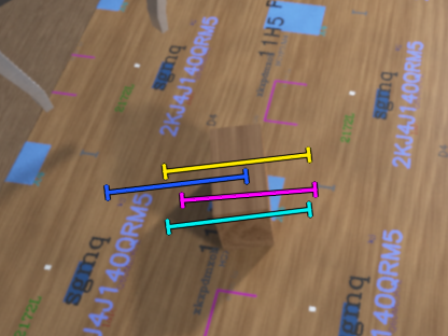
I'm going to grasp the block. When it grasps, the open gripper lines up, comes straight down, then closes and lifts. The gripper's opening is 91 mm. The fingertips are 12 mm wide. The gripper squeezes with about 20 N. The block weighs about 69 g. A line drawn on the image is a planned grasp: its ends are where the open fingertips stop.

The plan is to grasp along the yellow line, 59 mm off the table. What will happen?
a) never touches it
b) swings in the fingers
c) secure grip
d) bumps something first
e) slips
a
